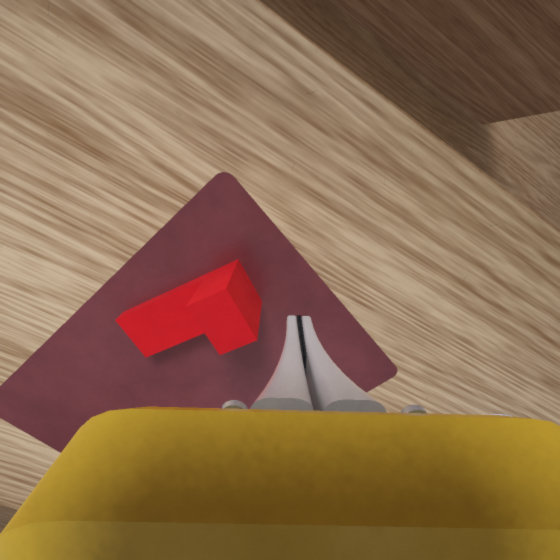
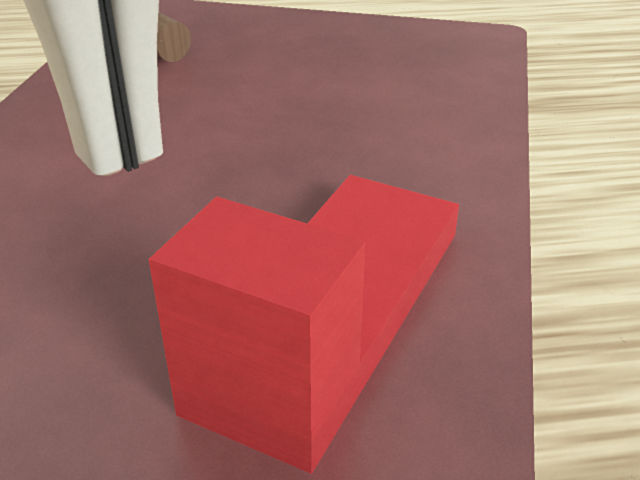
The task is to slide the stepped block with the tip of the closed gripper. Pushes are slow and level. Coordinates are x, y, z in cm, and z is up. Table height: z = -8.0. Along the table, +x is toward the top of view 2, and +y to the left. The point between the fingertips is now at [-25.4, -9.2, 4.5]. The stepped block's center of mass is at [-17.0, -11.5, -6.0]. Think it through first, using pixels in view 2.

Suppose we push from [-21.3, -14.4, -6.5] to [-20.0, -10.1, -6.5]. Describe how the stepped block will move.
Center of mass: [306, 304]
Path: [415, 427] to [256, 390]
Looking along the push, its line passes 3.3 cm left of the center of mass.
Pushing on the left turns it clockwise.
Answer: It slides, and turns clockwise by about 30° (seen from above).
